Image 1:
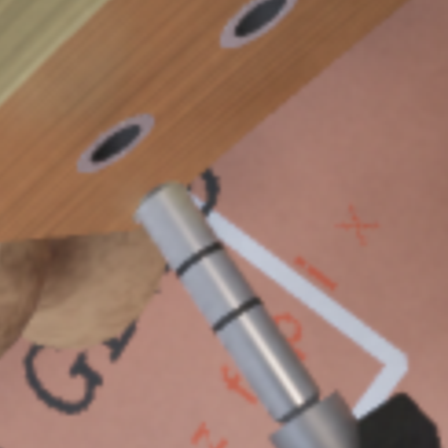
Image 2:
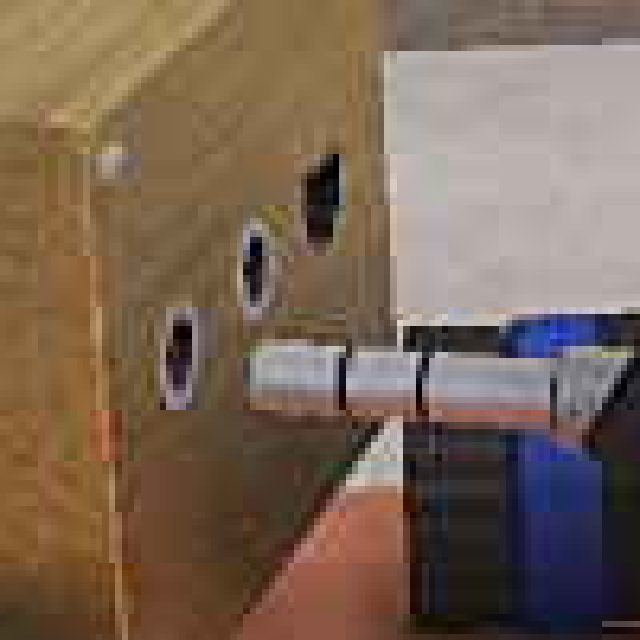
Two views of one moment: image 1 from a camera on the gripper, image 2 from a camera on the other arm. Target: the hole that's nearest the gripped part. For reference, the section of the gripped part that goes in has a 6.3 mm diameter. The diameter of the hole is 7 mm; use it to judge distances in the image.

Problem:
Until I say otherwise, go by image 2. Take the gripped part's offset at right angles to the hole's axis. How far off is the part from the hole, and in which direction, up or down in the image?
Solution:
1 mm down
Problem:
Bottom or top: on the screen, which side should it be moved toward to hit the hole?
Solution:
top
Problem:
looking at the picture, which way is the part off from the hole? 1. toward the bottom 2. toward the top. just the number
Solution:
1
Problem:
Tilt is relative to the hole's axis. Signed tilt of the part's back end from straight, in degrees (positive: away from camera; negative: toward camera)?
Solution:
-1.7°
